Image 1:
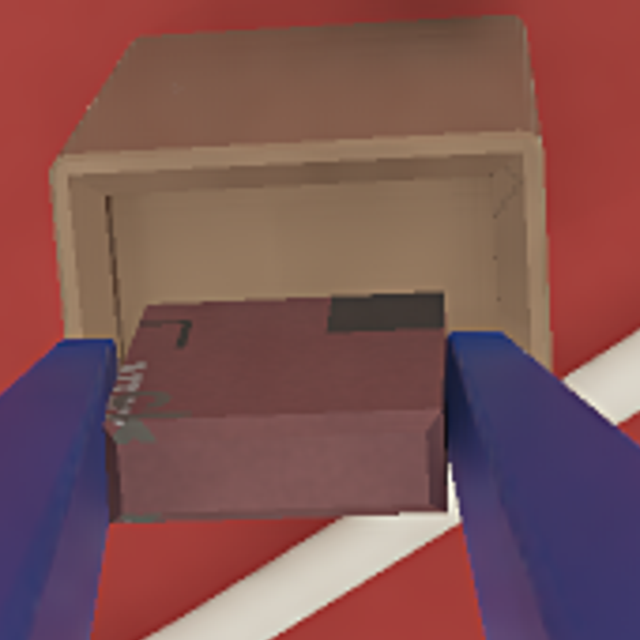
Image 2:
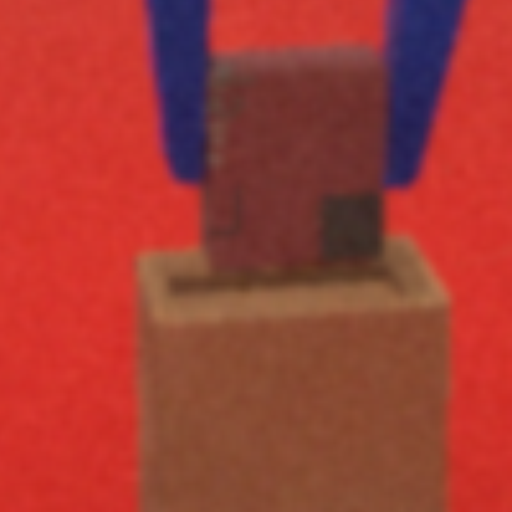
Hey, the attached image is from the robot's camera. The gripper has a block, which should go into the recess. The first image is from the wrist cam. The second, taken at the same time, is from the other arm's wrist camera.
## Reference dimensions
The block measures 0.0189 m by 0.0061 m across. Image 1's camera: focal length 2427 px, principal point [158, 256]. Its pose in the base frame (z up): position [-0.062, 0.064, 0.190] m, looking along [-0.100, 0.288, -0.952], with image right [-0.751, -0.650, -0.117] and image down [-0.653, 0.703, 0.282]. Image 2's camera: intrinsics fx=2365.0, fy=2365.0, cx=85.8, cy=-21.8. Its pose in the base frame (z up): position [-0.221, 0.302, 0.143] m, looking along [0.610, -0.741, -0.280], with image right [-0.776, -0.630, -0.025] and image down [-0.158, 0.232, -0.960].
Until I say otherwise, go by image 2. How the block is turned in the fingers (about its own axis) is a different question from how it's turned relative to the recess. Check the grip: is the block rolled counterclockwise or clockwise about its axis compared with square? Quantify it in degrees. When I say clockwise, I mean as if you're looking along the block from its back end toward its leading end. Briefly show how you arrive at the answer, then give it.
Across its leading end, its midline runs from [214, 265] to [369, 254]
Square in the fingers, that would run from [213, 263] to [370, 256]
So it's rolled about 3° counterclockwise
=> Counterclockwise, 3 degrees

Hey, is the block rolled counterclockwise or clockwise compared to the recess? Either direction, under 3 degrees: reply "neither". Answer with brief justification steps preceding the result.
Across its leading end, its midline runs from [214, 265] to [369, 254]
Matched to the recess, that would run from [214, 265] to [369, 254]
So it's rolled about 0°
=> neither

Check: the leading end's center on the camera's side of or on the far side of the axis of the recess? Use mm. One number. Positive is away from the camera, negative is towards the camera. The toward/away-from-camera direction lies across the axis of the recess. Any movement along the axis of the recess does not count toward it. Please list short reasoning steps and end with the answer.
Image 2: leading end at [292, 259], recess at [288, 275]
Image 1: leading end at [298, 339], recess at [300, 286]
Let g be the gap along the axis, d the offset away from image 2's camera, and s the offset to the right in image 2
s ≈ 0.4 mm
In image 2 it looks 1.7 mm out along the axis: 0.92 g + 0.4 d = 1.7
In image 1 it looks 3.3 mm out along the axis: 0.3 g - 0.95 d - 0.06 s = 3.3
Solving: g = 3.0 mm, d = -2.6 mm
=> -2.6

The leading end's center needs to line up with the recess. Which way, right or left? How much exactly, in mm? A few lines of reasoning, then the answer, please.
Leading end at [292, 259], recess at [288, 275]
Gap along the axis ≈ 3.0 mm
Pushed straight in, it lands at [292, 285]
Its miss has a component of 3.3 px right
Scale that way ≈ 9.27 px/mm
Offset = 3.3 / 9.27 = 0.4 mm
=> Left, 0.4 mm
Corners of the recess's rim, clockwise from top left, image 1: [100, 203], [492, 183], [501, 369], [117, 384]
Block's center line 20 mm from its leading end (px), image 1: [276, 451]
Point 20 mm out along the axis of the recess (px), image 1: [279, 389]
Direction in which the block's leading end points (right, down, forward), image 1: [0.11, -0.28, 0.95]
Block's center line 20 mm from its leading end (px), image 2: [292, 83]
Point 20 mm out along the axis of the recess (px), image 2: [288, 102]
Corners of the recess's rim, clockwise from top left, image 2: [165, 261], [388, 246], [416, 290], [182, 307]
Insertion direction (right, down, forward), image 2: [0.02, 0.96, 0.28]
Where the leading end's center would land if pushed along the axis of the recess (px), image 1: [301, 324]

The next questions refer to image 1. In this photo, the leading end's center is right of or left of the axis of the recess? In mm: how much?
Right, 0.5 mm
